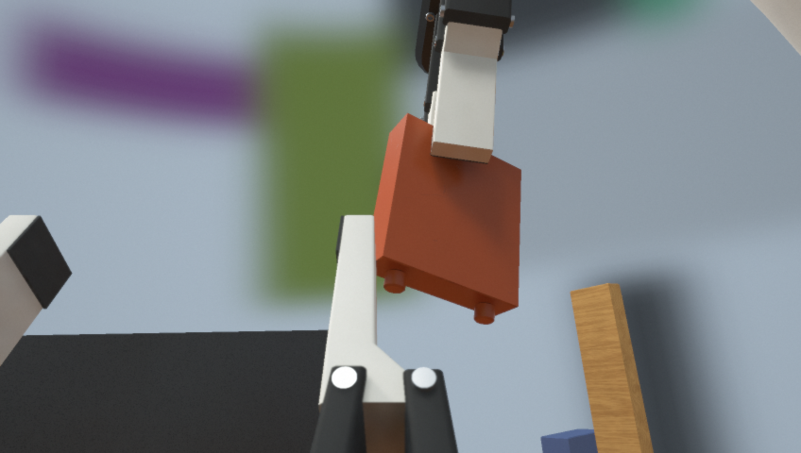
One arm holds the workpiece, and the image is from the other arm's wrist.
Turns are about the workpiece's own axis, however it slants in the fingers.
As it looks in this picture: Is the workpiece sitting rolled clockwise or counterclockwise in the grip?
clockwise

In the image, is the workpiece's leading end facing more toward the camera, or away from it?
toward

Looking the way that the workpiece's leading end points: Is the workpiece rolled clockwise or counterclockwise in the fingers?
counterclockwise

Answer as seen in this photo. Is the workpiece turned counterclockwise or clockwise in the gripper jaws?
clockwise

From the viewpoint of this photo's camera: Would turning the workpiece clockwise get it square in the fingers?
no
